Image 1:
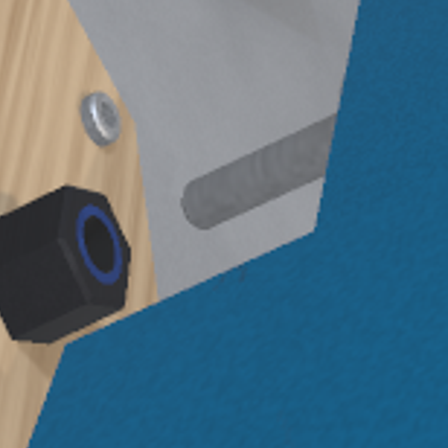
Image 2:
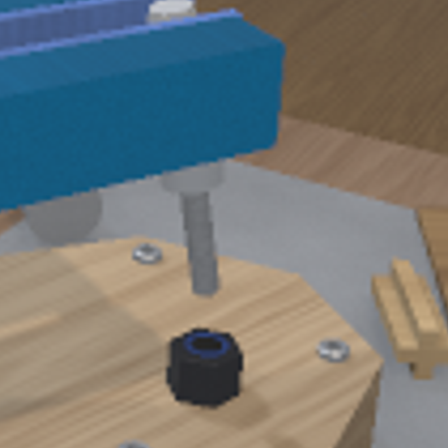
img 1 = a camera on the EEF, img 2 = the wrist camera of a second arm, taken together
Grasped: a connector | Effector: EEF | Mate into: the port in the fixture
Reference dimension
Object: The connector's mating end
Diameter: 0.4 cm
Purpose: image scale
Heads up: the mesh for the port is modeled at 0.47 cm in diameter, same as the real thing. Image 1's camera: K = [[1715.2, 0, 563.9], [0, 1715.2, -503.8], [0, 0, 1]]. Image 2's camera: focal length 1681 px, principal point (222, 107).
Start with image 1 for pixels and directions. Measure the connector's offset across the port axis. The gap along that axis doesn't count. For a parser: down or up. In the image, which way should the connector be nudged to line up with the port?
up
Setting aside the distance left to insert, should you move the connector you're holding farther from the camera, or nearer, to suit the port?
Farther
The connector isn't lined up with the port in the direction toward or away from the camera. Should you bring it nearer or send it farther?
Farther
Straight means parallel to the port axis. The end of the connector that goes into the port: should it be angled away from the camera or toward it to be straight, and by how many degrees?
Toward the camera, 11°
